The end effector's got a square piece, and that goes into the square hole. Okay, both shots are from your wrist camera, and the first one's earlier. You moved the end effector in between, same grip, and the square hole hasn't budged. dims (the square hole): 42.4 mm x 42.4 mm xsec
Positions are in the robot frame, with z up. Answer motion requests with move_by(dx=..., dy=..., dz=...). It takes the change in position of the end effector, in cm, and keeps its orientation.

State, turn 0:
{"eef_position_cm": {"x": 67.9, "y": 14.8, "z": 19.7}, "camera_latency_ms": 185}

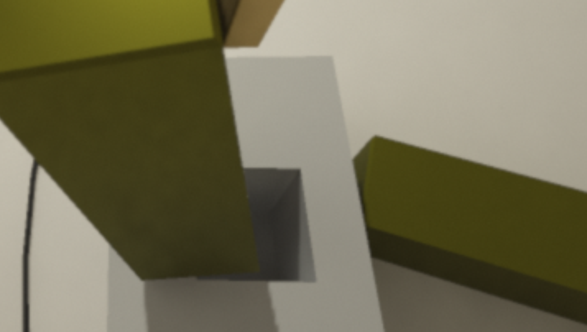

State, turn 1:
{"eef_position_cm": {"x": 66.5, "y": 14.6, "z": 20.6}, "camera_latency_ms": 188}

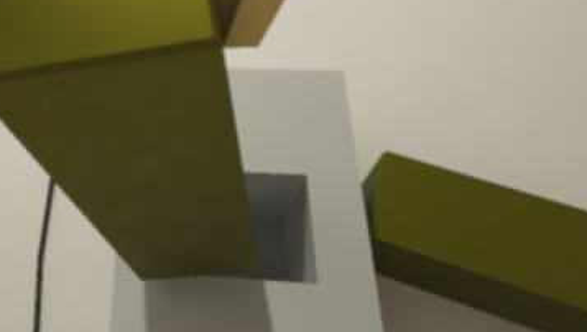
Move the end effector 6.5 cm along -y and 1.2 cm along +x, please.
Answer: move_by(dx=1.2, dy=-6.5, dz=0.0)
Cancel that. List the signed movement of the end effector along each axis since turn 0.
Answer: {"x": -1.4, "y": -0.2, "z": 0.9}
